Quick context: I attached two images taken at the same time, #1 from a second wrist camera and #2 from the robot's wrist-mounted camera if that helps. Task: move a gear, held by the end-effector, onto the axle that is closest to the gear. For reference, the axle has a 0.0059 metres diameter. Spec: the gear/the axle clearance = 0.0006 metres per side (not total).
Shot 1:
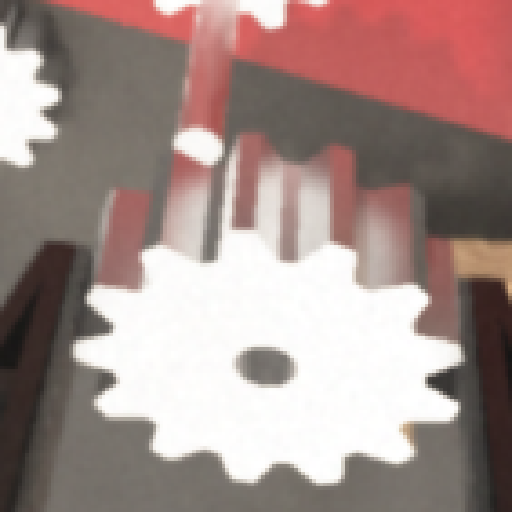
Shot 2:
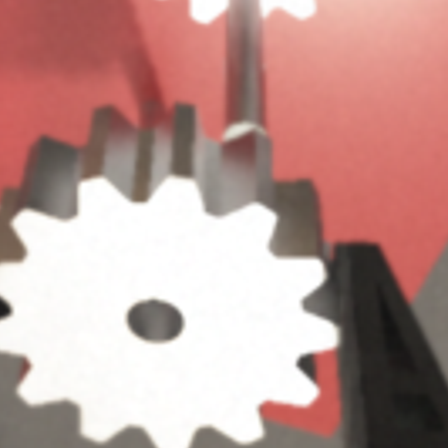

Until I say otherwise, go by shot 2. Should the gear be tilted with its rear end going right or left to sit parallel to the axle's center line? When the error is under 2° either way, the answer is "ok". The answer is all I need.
ok
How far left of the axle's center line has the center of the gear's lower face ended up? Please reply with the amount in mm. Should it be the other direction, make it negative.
10.4
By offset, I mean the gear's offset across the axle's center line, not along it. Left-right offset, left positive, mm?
10.4 mm
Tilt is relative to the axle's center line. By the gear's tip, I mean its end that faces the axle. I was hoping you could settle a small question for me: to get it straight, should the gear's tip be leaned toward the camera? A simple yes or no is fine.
Yes
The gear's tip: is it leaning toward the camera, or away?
away
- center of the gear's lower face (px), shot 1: (272, 264)
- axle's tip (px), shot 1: (198, 148)
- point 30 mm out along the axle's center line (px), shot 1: (168, 350)
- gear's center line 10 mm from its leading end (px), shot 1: (267, 343)
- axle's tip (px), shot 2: (245, 140)
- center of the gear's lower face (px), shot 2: (161, 238)
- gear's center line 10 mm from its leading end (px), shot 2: (156, 301)
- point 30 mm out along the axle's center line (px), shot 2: (246, 332)
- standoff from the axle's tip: 17.6 mm
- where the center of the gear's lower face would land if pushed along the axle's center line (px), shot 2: (168, 135)
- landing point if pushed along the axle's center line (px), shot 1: (280, 153)
